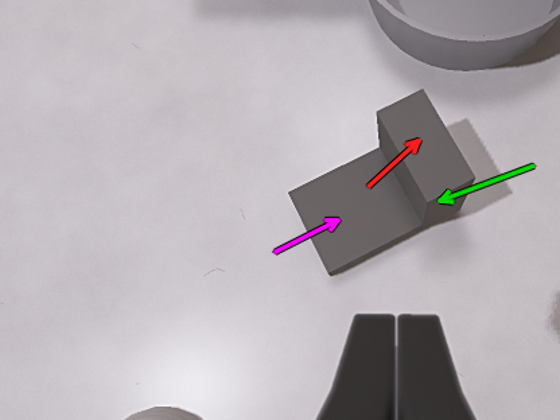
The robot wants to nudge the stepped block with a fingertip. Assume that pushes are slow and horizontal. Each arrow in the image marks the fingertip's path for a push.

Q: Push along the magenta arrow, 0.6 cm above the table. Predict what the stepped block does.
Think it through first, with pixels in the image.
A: The push goes from (275, 251) to (337, 220).
In the image, it goes mostly right.
The center of mass is at (397, 182). Projected to the push's height, it's at (397, 190).
The push's line passes through the center of mass.
Pushing right, through the center of mass, slides it with almost no turn.
Answer: It slides along with almost no turn.
